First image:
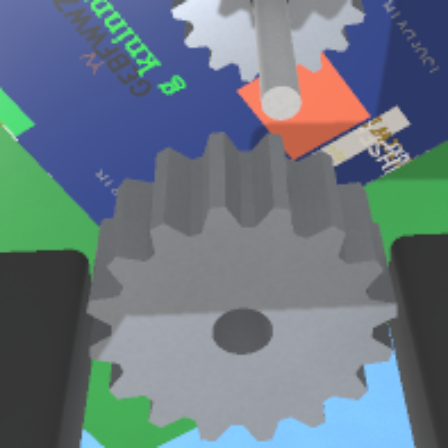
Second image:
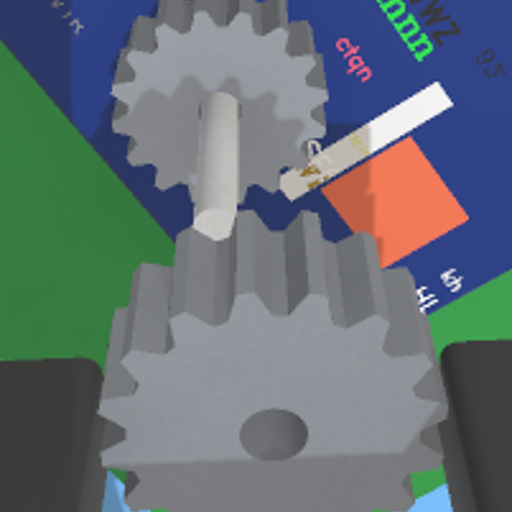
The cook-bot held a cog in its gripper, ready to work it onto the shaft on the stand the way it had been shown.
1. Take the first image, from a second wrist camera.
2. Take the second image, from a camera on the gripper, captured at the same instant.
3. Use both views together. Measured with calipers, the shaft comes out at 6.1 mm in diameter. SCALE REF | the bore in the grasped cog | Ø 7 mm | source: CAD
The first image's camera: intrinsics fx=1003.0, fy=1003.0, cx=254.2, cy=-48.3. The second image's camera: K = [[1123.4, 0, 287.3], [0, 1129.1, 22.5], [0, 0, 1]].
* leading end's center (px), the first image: (239, 248)
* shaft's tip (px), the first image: (281, 103)
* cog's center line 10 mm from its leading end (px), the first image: (241, 306)
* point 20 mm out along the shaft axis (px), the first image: (290, 187)
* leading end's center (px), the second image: (270, 342)
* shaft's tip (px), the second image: (215, 227)
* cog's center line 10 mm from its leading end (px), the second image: (272, 406)
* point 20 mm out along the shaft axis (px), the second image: (211, 320)
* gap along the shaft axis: 28.1 mm
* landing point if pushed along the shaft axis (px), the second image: (266, 206)
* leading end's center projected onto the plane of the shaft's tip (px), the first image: (235, 121)
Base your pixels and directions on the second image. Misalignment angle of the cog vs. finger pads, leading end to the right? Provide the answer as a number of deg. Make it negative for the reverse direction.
0
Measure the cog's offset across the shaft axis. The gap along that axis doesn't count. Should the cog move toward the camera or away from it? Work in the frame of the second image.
away
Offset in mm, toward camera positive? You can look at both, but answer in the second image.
3.3 mm
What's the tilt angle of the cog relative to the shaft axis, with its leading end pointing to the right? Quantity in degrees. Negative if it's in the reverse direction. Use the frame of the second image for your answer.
0
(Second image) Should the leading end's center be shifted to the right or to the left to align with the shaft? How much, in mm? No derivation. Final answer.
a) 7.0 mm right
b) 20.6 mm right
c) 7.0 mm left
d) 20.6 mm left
c
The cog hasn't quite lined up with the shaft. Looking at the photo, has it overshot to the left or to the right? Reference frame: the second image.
It has overshot to the right.
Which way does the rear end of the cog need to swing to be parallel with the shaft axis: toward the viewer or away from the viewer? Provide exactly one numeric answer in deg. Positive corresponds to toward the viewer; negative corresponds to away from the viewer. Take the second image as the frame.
1
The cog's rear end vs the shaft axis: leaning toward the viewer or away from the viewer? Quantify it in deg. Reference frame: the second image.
1 degree away
